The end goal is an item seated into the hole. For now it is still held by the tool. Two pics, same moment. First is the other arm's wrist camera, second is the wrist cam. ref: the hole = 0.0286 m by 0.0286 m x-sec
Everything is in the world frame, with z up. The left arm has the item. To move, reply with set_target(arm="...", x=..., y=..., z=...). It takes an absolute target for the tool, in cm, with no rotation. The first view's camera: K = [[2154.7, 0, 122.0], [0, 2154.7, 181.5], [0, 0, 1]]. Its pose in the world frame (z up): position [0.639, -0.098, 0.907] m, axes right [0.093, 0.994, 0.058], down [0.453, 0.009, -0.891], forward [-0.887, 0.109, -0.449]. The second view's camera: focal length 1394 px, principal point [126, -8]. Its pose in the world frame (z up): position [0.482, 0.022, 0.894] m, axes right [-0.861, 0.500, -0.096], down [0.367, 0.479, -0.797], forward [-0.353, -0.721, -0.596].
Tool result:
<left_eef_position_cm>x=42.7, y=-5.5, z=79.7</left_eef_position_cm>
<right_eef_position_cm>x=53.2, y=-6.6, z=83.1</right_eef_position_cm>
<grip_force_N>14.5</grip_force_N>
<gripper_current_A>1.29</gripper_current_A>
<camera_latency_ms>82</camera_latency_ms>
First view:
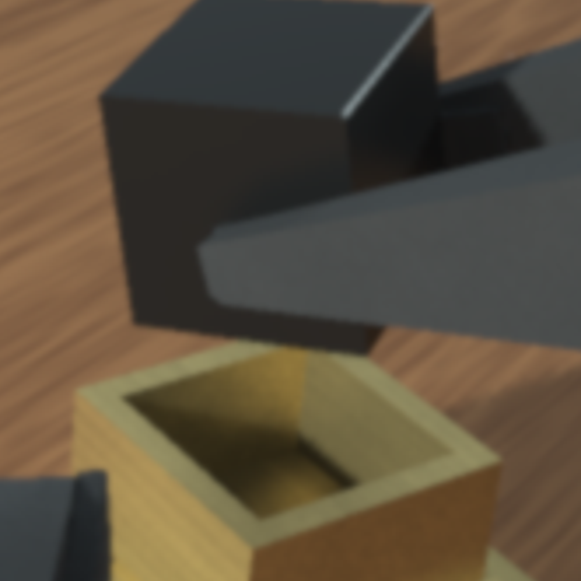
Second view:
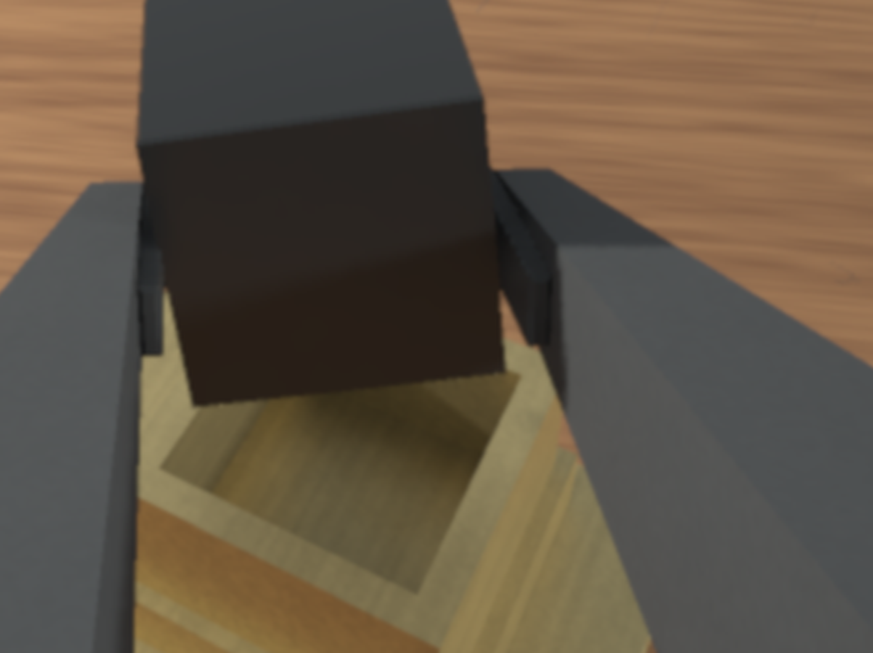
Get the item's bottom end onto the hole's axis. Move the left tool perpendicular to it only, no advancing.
set_target(arm="left", x=42.7, y=-5.4, z=79.7)
